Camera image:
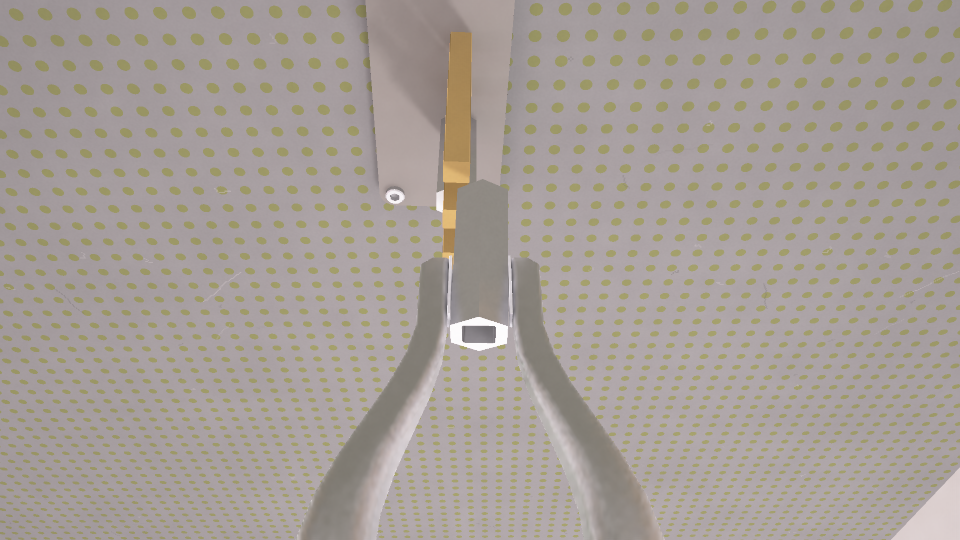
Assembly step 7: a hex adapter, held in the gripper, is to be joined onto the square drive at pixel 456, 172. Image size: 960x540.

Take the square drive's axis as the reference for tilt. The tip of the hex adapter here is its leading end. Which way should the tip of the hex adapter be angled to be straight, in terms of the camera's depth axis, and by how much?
Away from the camera, 7°
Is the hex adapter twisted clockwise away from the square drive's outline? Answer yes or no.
No
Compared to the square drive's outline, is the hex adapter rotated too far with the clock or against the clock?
against
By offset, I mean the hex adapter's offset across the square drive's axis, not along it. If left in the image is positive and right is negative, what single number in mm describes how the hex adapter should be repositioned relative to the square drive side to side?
+6.2 mm
